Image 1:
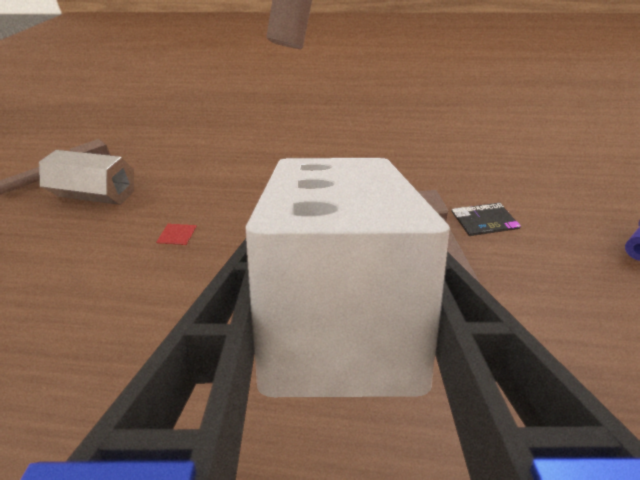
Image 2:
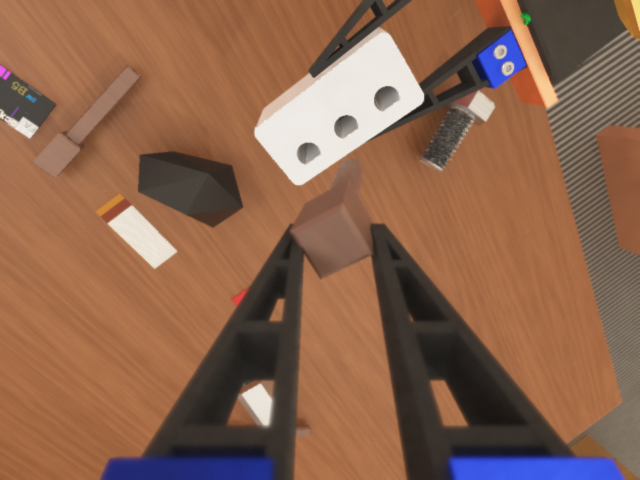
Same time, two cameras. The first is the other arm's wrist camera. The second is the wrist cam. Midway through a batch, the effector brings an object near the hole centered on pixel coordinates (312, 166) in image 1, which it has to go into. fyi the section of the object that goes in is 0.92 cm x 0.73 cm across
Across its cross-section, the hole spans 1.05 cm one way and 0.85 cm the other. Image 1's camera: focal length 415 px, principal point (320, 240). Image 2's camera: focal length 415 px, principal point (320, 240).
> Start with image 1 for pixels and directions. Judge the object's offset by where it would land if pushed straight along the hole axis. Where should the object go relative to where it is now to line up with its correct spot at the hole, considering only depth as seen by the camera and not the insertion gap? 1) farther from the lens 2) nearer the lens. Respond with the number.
1
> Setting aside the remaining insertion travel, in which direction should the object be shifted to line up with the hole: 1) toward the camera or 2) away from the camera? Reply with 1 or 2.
2
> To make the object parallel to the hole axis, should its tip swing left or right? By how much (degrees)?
right, 13 degrees
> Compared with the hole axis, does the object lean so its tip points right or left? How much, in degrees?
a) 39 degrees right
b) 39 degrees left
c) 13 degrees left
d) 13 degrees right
c
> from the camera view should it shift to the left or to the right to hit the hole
to the right
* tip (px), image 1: (281, 44)
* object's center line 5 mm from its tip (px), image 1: (286, 18)
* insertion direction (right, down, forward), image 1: [0.00, 0.94, 0.35]
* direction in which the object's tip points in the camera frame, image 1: [-0.22, 0.91, 0.35]
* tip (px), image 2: (350, 170)
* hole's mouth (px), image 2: (308, 154)
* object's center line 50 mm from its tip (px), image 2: (339, 210)
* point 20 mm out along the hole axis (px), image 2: (307, 171)
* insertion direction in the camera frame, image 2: [0.00, -0.53, 0.85]
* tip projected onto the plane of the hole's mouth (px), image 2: (346, 144)
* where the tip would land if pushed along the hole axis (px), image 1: (285, 179)
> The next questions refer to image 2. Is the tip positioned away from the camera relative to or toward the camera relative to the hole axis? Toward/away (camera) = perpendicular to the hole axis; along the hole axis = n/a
toward
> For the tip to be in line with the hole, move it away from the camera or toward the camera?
away
